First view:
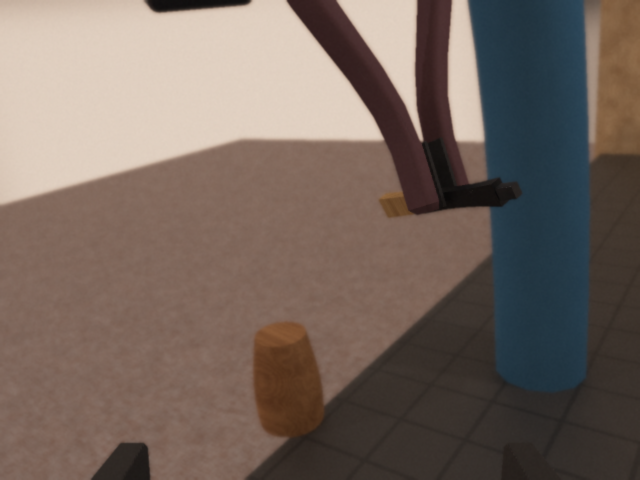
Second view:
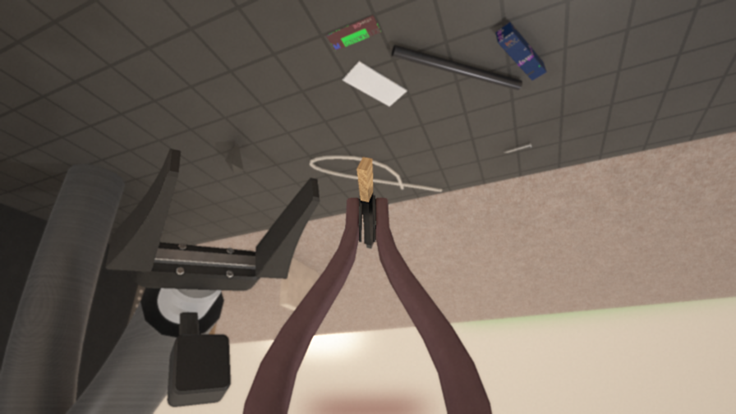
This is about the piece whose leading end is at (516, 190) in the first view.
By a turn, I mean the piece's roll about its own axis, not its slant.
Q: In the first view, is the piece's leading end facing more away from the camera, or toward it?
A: Toward

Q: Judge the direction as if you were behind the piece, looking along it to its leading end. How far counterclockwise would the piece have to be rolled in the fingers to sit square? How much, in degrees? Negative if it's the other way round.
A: 18

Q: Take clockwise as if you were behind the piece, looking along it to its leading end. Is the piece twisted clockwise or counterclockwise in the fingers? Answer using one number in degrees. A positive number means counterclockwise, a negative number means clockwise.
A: -18

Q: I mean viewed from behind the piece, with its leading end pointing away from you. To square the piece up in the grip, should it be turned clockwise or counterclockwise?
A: Counterclockwise

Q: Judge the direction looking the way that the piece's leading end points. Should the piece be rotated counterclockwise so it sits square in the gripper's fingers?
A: Yes
